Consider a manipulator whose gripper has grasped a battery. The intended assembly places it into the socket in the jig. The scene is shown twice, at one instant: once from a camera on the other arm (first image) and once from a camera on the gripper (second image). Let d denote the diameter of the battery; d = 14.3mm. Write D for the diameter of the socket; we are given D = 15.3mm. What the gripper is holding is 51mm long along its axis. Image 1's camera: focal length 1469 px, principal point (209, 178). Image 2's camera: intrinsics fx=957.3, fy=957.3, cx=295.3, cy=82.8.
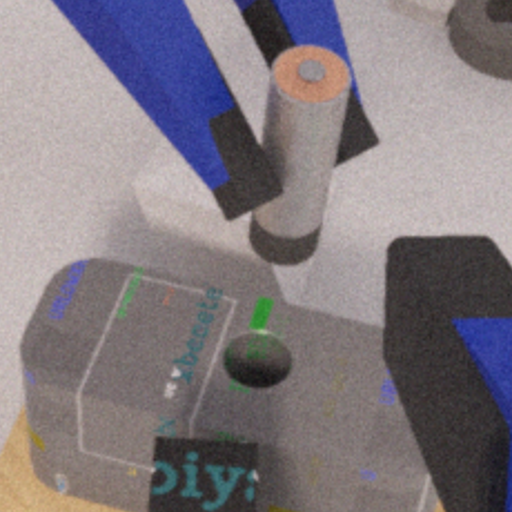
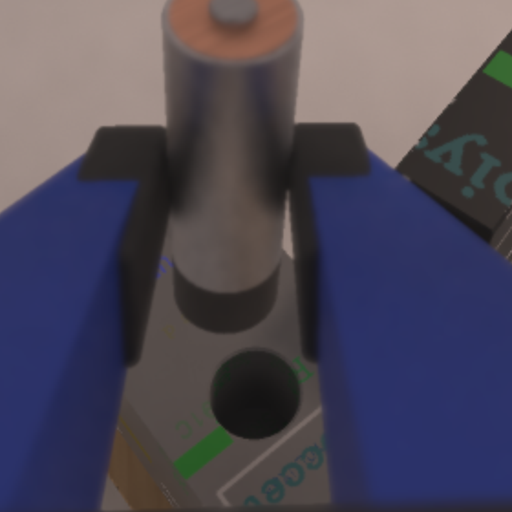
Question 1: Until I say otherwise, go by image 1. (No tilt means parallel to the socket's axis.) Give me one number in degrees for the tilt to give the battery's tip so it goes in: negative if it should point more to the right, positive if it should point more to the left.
-2°

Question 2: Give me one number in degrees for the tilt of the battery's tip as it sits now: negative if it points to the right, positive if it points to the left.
+2°

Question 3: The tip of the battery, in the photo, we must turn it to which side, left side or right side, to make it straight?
right

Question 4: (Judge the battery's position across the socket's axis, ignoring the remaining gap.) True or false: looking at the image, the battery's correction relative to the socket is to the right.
False

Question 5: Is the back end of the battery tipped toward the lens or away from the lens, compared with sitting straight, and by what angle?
Toward the lens, 6°

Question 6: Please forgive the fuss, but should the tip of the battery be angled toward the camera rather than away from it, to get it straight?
Yes

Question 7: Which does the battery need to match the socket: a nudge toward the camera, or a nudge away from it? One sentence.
It needs a nudge toward the camera.

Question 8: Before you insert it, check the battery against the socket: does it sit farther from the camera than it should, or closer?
Farther
